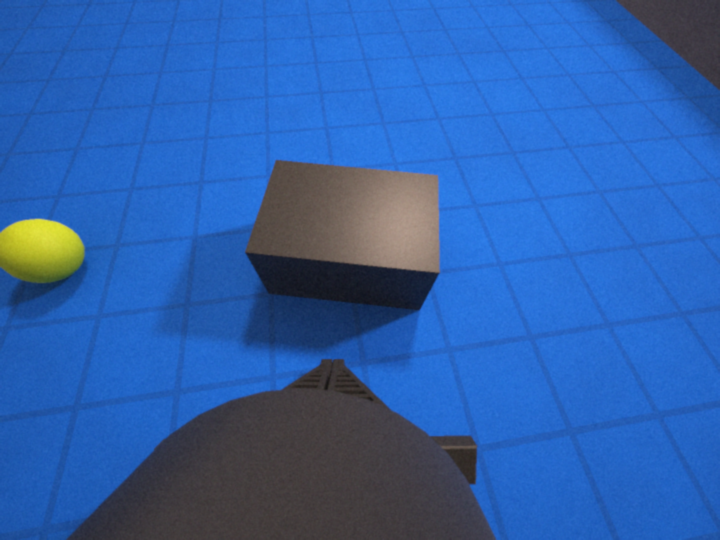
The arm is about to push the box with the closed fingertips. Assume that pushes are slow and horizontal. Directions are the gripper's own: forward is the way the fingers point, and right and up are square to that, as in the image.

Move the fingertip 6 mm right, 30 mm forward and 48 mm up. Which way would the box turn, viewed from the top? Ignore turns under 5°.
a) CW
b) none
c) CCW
b

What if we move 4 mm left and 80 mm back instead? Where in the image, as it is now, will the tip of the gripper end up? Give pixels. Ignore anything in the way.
[296, 494]

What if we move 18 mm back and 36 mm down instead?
[330, 462]
